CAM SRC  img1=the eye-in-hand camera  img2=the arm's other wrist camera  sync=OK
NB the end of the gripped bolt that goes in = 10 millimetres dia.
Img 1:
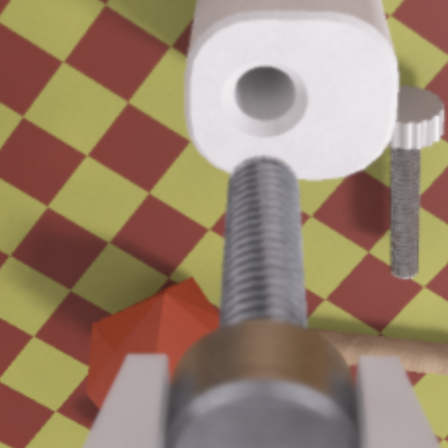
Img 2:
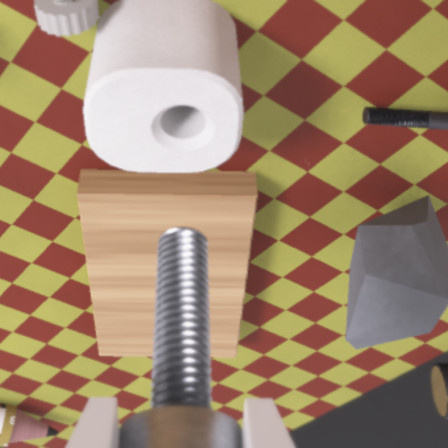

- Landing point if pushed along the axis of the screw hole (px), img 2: (183, 138)
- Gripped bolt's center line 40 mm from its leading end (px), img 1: (262, 421)
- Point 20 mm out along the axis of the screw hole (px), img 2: (182, 196)

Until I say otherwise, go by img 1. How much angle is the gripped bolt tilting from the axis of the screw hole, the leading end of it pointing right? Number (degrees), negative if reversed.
0

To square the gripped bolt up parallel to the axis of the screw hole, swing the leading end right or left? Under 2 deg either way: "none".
none
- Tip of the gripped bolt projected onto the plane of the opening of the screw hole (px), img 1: (264, 82)
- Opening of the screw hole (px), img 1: (264, 99)

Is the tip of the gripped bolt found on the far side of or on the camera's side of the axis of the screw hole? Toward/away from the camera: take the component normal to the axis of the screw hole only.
Camera's side

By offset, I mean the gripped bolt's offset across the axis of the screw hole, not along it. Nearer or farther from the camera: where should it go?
farther
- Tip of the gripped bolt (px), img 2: (182, 241)
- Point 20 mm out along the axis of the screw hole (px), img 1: (264, 168)
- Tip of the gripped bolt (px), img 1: (263, 184)
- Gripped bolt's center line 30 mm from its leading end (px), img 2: (181, 391)

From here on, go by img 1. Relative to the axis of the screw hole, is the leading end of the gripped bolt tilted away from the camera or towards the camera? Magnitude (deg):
0 deg

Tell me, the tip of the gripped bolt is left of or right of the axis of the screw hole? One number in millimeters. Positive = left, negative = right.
0.1
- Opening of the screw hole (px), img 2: (183, 128)

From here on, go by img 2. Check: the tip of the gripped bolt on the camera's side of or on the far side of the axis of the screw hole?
Far side

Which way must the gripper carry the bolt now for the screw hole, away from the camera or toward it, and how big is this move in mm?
Toward the camera, 3.2 mm.
